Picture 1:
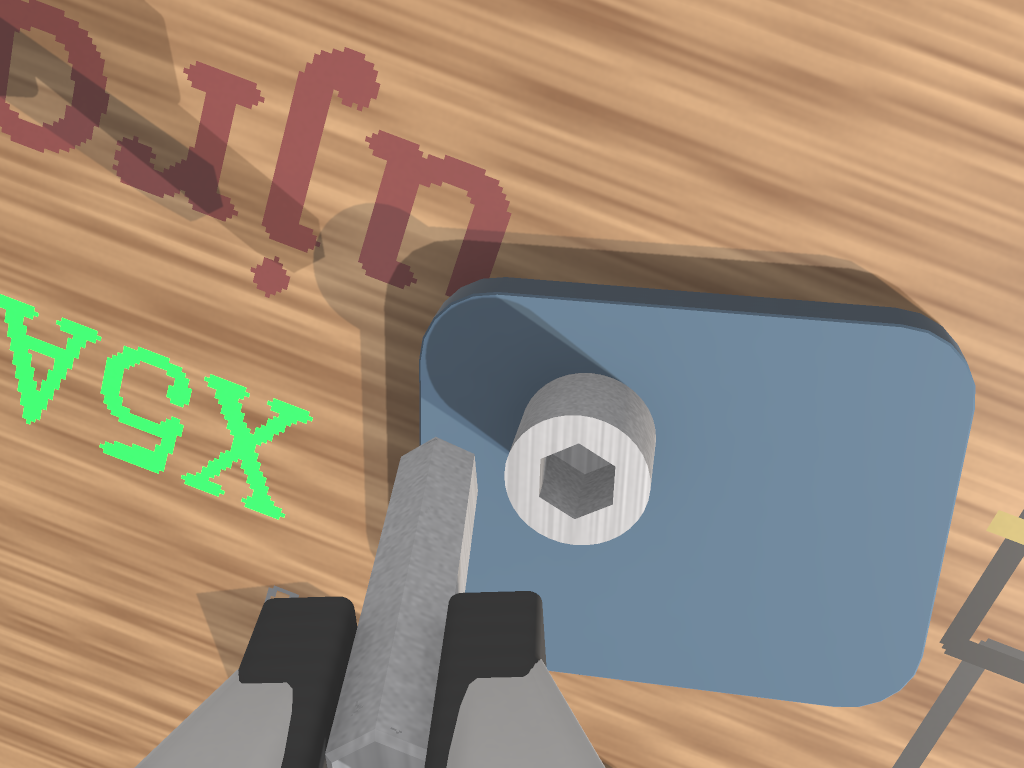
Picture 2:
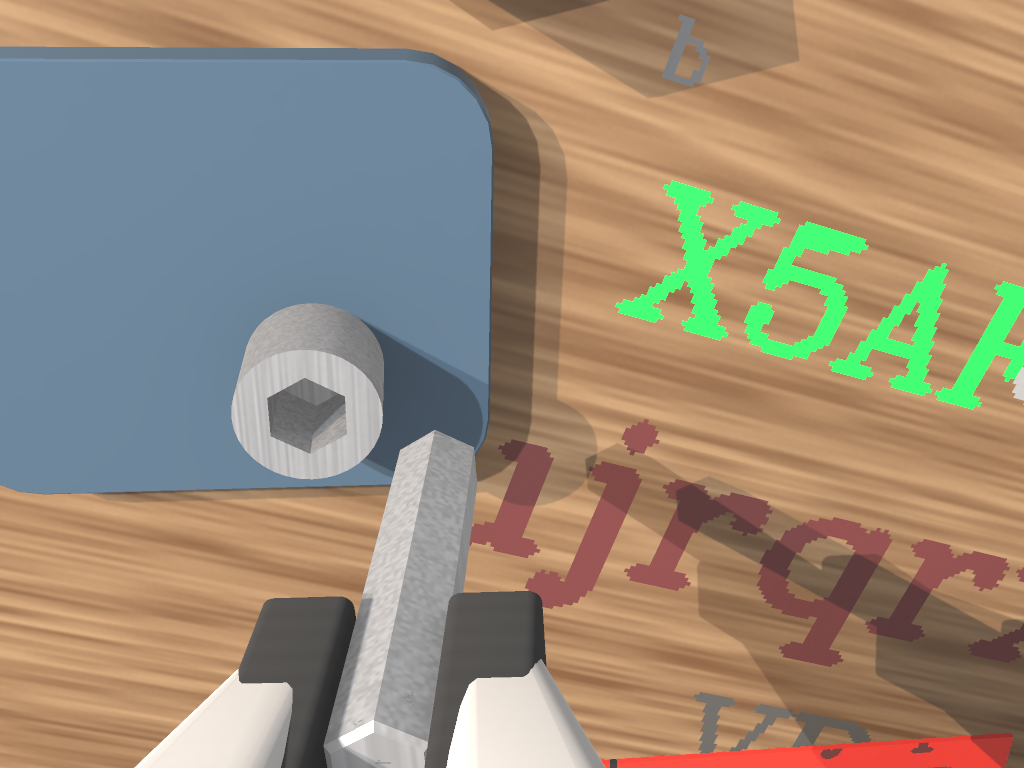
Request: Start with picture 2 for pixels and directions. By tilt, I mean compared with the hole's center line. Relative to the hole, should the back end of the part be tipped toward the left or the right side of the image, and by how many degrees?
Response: Toward the right side, 7.3 degrees
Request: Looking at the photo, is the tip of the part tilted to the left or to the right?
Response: To the right.
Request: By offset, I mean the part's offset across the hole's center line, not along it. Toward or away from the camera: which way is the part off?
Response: Away from the camera
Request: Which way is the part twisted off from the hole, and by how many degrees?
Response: Counterclockwise, 5.0°
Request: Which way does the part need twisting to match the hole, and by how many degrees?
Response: Clockwise, 5.0°
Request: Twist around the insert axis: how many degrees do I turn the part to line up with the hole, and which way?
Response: 5.0°, clockwise
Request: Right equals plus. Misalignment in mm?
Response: 14.8 mm
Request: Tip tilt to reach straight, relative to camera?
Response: 1.8° toward the camera.
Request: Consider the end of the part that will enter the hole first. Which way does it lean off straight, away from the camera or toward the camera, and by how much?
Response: Away from the camera, 1.8°
